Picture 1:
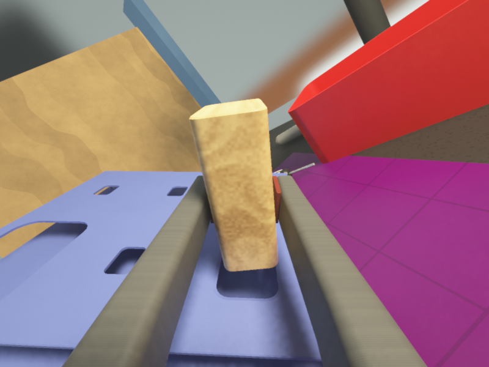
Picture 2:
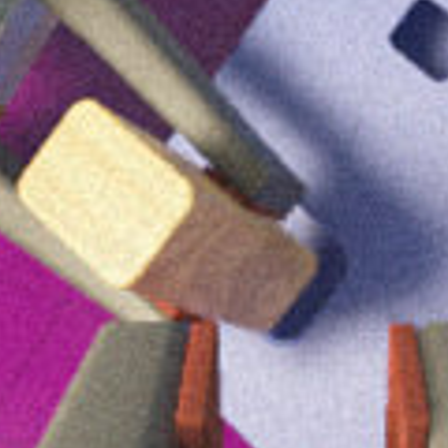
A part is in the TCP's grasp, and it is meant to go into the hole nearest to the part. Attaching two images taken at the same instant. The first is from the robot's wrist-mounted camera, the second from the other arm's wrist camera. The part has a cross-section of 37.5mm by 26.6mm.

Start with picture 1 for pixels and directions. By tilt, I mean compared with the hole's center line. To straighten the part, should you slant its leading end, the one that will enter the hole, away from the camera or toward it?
toward

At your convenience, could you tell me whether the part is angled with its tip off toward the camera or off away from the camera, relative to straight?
Away

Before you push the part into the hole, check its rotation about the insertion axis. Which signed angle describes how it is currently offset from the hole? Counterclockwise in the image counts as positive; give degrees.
+2°

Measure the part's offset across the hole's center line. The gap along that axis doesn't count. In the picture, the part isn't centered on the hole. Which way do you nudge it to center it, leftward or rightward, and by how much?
Leftward, 1.3 mm

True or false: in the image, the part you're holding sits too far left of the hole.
False

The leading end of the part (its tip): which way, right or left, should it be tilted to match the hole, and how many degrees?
Left, 7°

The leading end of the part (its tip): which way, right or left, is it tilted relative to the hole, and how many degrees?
Right, 7°
